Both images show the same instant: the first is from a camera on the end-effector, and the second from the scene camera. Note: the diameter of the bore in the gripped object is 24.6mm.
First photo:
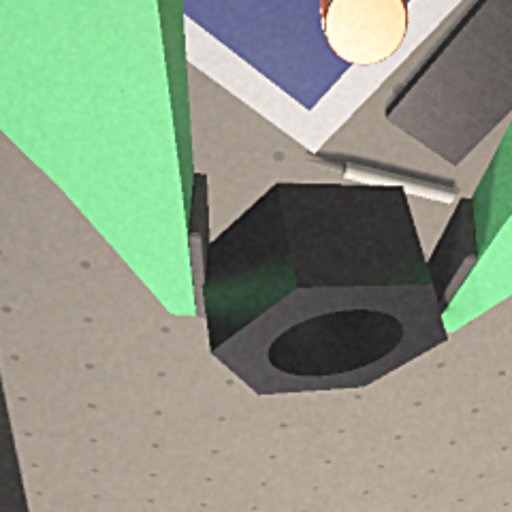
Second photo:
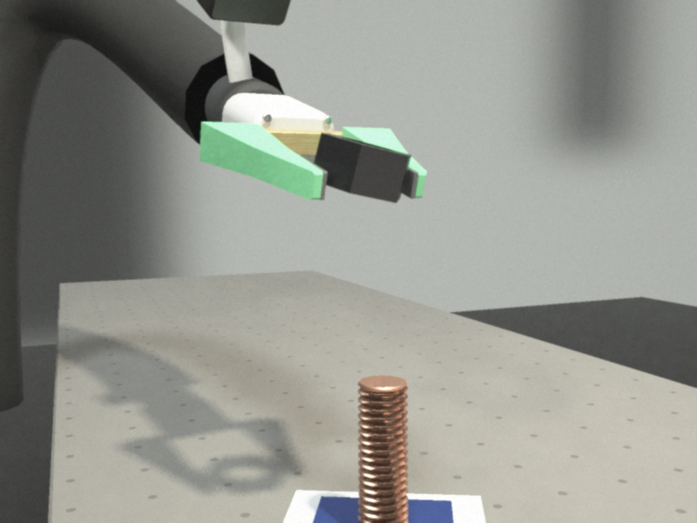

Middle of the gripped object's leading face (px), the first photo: (315, 251)
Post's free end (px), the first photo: (366, 24)
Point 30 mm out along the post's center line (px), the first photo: (375, 81)
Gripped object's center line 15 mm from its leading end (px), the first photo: (330, 319)
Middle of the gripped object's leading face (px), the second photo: (356, 189)
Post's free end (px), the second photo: (382, 381)
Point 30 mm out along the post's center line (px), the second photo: (382, 317)
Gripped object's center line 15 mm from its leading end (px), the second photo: (364, 156)
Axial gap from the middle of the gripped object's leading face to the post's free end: 89.1 mm
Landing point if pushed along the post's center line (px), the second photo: (357, 388)
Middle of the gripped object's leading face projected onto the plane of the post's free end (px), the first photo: (307, 33)

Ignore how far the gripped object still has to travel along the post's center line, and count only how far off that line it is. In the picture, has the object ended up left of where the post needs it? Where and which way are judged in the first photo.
Yes

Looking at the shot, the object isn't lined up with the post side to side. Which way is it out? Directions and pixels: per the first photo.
Left

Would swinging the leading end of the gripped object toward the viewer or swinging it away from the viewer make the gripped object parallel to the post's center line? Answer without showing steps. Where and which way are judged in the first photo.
Away

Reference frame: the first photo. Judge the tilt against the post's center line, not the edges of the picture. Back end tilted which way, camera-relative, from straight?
Away from the camera.

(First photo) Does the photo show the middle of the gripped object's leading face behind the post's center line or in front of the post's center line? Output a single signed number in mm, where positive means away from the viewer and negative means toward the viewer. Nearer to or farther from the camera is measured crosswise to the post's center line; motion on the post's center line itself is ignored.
+0.5

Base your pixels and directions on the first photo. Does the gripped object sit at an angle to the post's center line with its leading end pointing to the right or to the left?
Left

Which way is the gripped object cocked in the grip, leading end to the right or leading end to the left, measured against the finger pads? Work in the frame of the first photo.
Left
